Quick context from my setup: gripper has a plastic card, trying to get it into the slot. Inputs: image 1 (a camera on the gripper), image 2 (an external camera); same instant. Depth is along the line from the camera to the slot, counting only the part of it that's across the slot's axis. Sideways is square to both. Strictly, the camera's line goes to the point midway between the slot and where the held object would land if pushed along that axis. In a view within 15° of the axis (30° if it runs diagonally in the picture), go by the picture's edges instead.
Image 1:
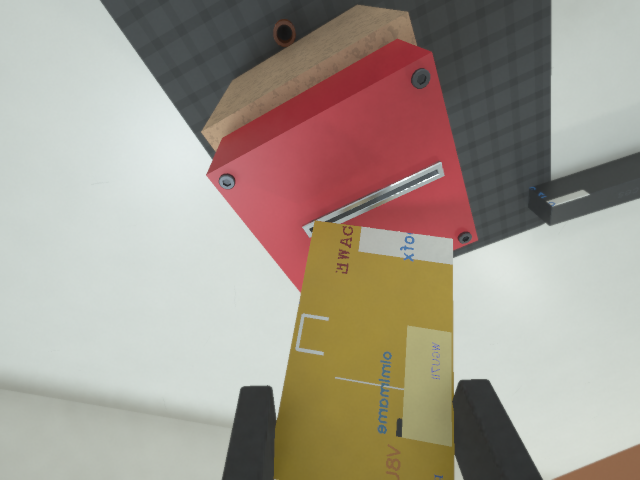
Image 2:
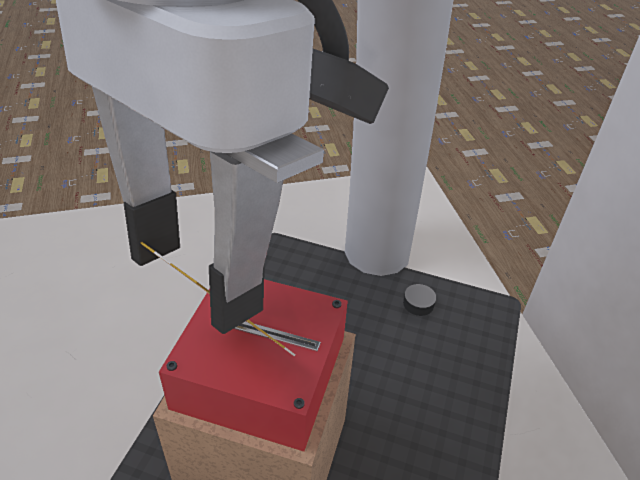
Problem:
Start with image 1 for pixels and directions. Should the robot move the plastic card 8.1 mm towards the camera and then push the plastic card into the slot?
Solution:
Not yet. Tilt the plastic card's tail end 24° right and 22° towards the camera, pivoting on its leading end. Turn it 27° counterclockwise, as seen from its tail end. Then make that move, and slide it straight in.
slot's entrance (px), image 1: (371, 202)
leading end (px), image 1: (382, 229)
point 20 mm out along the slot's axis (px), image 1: (383, 231)
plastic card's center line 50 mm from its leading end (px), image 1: (370, 363)
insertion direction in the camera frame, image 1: [-0.09, -0.60, 0.80]
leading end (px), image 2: (264, 333)
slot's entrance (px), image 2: (270, 332)
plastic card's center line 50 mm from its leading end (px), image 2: (212, 294)
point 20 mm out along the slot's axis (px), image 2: (269, 310)
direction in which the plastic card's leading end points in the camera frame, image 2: [0.47, 0.51, 0.72]
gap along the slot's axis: 8.6 mm
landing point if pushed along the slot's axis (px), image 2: (265, 342)
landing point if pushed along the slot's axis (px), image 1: (377, 217)
